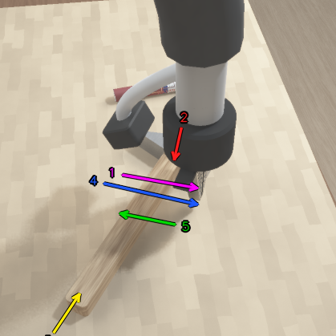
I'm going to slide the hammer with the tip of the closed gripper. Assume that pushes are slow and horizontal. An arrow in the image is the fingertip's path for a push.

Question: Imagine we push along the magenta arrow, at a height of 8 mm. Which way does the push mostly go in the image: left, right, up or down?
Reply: right

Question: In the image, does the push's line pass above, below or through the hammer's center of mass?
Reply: Below it

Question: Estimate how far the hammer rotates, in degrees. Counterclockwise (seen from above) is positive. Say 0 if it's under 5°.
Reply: 59
